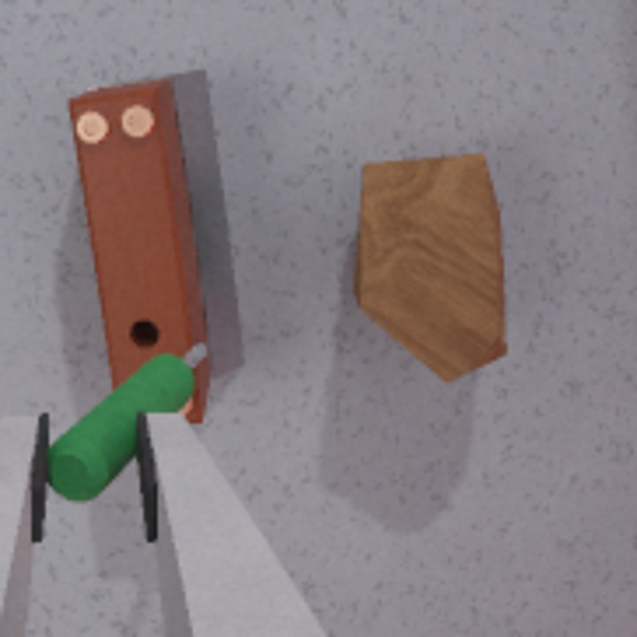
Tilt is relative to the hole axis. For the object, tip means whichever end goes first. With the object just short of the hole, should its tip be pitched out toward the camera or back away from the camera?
Back away from the camera

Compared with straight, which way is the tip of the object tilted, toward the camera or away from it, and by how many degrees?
Toward the camera, 3°

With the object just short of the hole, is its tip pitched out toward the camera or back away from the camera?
Out toward the camera

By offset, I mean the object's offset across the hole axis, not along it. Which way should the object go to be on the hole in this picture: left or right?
left

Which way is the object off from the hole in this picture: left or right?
right

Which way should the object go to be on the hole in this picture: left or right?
left

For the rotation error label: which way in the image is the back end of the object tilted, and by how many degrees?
Left, 12°

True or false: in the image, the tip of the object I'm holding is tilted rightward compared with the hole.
True

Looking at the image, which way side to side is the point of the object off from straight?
Right
